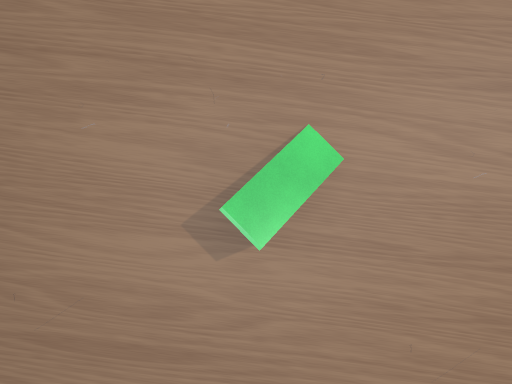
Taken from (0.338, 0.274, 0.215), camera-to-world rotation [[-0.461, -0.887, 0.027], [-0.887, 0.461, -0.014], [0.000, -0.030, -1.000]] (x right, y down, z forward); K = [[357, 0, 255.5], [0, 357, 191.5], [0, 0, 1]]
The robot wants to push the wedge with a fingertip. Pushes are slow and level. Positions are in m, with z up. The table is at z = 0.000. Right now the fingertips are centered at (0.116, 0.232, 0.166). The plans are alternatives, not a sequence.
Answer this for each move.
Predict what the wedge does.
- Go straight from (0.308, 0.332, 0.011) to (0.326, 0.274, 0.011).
It slides, and turns counterclockwise by about 10° (seen from above).
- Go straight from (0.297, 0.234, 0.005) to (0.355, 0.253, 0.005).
It slides, and turns counterclockwise by about 50° (seen from above).
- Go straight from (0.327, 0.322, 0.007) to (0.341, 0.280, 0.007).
It slides, and turns clockwise by about 10° (seen from above).
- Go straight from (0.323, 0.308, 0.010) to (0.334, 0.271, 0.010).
It slides along with almost no turn.
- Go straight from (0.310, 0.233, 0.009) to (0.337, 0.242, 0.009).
It slides, and turns counterclockwise by about 20° (seen from above).
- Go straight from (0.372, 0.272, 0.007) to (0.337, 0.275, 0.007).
It slides, and turns counterclockwise by about 25° (seen from above).
